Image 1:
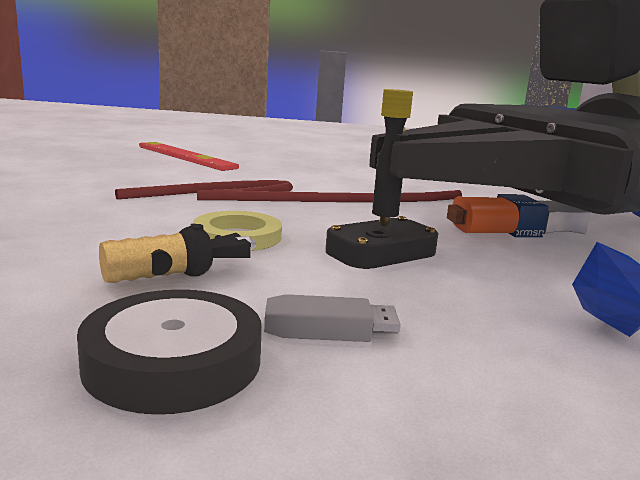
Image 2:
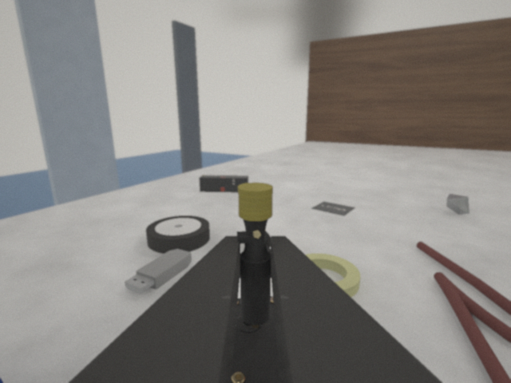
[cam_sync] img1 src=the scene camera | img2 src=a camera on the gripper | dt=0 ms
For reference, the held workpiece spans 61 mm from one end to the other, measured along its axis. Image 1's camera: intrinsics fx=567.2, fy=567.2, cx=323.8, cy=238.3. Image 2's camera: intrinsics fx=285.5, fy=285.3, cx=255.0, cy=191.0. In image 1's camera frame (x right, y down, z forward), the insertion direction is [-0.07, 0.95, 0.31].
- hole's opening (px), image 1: [378, 231]
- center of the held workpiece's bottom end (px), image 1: [384, 225]
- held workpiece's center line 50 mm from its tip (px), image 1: [395, 115]
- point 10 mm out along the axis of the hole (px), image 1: [380, 210]
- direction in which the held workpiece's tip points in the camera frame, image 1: [-0.07, 0.95, 0.31]
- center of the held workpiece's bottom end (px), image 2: [255, 326]
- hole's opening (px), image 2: [248, 321]
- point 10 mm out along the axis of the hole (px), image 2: [248, 301]
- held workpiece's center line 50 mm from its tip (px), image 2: [255, 213]
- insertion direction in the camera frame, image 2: [0.00, 0.96, 0.27]
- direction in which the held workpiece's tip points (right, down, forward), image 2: [0.00, 0.96, 0.27]
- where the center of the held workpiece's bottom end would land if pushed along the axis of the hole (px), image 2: [255, 329]
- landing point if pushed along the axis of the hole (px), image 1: [383, 229]
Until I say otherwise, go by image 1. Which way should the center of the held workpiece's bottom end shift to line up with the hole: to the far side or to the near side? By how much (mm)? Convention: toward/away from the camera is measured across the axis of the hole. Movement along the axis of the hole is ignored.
near side, 5 mm
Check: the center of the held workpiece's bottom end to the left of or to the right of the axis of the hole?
right
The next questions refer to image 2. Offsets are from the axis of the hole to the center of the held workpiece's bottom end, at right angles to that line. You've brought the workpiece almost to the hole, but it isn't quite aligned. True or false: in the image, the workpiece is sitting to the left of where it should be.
False
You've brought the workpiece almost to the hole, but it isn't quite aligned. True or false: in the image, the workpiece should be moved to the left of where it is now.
True
